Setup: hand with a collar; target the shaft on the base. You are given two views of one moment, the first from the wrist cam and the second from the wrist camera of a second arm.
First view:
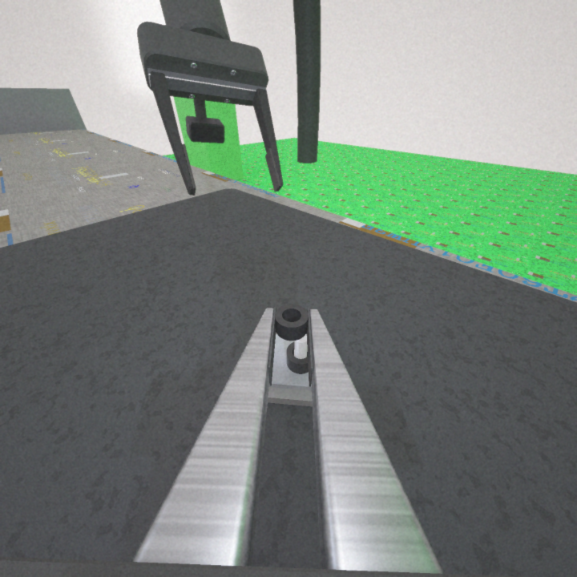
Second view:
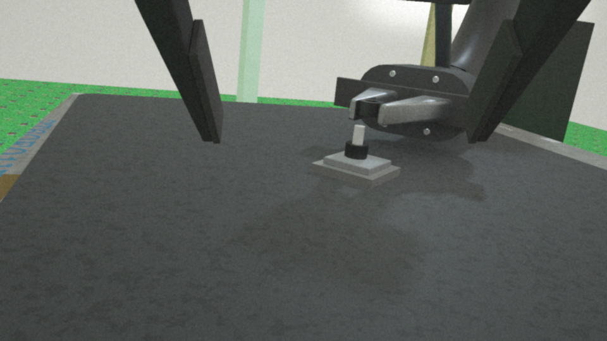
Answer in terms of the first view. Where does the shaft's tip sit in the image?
(301, 337)

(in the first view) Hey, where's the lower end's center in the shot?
(291, 328)

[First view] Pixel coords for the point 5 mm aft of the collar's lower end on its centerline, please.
(291, 321)

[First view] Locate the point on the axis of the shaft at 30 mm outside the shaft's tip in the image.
(303, 290)

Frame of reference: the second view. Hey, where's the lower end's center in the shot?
(369, 115)

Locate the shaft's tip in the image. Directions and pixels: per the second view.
(359, 125)

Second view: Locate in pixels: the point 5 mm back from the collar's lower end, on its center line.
(370, 107)

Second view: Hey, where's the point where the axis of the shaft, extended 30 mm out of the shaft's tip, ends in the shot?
(366, 78)

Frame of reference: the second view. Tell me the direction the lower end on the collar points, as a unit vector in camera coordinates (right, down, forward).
[-0.10, 0.96, 0.28]

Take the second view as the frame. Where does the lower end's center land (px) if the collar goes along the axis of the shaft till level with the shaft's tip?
(367, 127)

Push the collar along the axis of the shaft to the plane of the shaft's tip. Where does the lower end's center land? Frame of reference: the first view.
(291, 339)

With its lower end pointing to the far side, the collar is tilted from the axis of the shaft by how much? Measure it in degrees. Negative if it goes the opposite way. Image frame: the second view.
0

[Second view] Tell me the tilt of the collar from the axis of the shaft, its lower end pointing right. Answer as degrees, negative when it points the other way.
1

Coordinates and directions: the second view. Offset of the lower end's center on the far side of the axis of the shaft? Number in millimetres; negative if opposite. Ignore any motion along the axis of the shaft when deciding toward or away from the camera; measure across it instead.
-1

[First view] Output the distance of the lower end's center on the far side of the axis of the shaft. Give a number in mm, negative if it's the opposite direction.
-1
